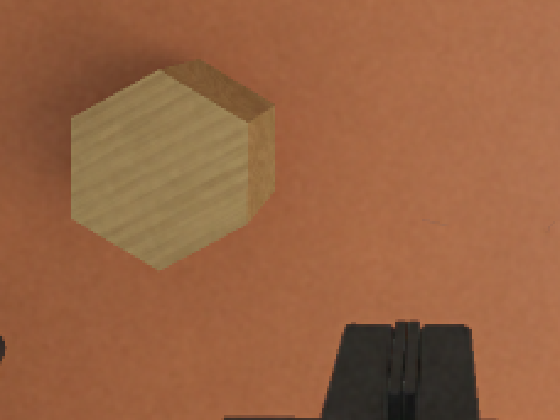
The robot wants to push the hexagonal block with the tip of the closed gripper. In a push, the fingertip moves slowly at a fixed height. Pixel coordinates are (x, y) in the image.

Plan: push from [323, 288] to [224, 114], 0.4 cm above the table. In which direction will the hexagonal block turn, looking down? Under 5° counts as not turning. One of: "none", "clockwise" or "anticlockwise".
anticlockwise
